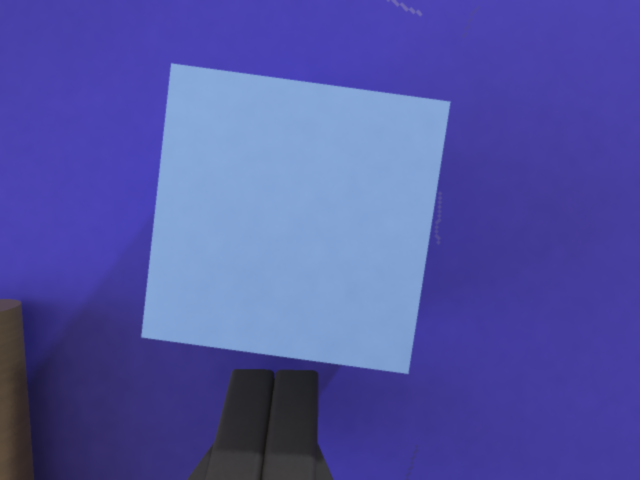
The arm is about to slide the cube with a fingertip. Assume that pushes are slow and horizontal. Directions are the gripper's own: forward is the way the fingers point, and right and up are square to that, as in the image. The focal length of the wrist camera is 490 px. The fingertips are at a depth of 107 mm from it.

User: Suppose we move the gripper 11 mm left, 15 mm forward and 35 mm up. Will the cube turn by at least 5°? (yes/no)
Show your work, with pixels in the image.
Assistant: The push goes from (276, 397) to (226, 224).
In the image, it goes mostly up.
The center of mass is at (299, 217).
The push's line passes left of the center of mass.
Pushing up, left of the center of mass, turns it clockwise.
Answer: yes
